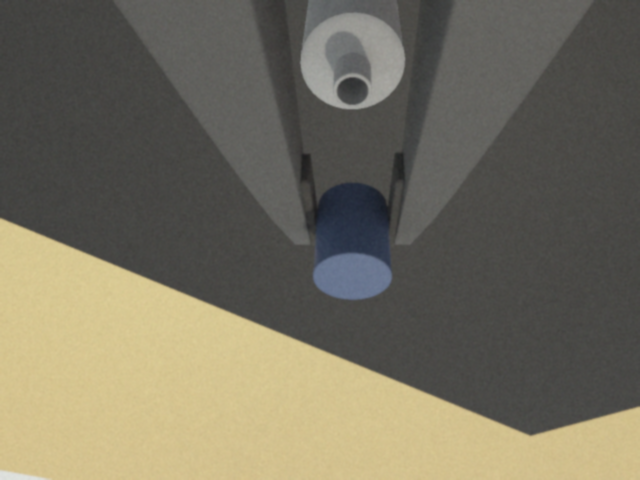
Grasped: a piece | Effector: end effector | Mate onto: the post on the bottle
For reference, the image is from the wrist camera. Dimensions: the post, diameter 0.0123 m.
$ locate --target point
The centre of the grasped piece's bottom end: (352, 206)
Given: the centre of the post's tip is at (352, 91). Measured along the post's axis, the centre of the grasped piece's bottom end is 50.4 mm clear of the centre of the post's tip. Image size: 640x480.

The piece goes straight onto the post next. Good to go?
Yes. It's lined up and straight, so slide it straight on.
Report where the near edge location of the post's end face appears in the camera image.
(352, 73)
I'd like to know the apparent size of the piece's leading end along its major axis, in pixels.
69
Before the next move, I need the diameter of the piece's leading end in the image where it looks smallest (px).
48
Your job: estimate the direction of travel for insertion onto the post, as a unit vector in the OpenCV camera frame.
[0.03, -0.76, 0.65]
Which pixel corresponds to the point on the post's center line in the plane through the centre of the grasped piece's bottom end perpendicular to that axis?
(352, 206)
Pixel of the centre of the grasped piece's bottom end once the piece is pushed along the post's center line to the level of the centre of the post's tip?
(352, 91)
